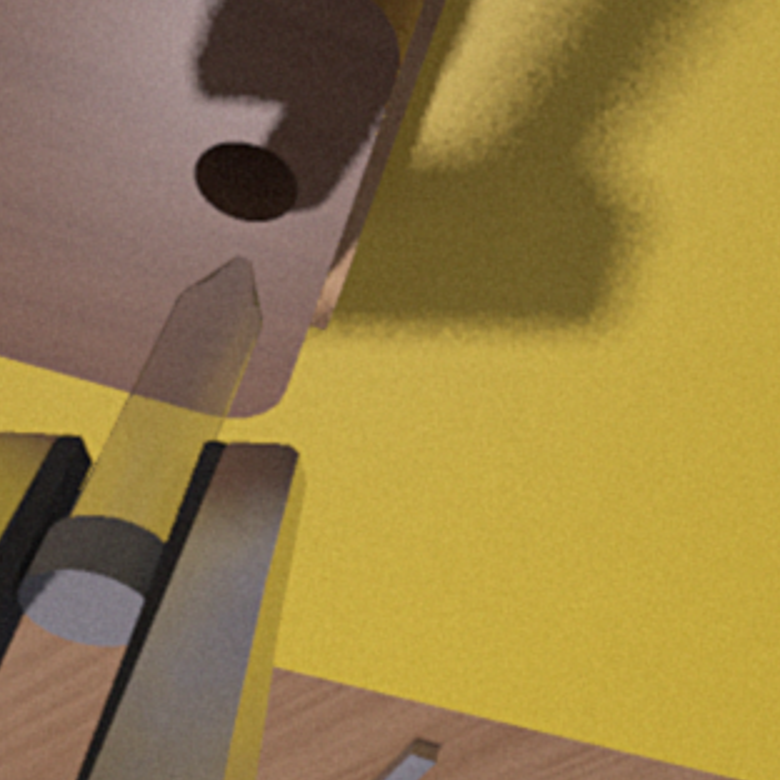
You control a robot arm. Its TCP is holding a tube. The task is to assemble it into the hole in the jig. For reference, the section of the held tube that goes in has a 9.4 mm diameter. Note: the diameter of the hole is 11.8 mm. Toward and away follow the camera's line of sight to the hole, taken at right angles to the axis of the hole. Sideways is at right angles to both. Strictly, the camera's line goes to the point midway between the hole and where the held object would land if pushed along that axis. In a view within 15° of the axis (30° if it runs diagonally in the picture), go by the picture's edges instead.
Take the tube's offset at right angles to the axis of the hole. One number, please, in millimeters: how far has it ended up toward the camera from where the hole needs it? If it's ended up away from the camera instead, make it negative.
-5.7 mm
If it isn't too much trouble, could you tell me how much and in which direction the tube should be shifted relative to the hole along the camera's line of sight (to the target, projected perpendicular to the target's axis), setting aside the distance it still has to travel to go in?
5.7 mm toward the camera
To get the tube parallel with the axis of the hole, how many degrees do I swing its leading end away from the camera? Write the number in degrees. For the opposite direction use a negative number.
0.9
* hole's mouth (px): (246, 183)
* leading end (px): (241, 264)
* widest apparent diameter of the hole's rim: 108 px
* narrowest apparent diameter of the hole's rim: 77 px
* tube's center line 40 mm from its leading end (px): (105, 567)
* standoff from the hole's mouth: 6.5 mm
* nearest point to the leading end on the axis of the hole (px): (229, 218)
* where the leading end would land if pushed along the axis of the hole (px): (258, 227)
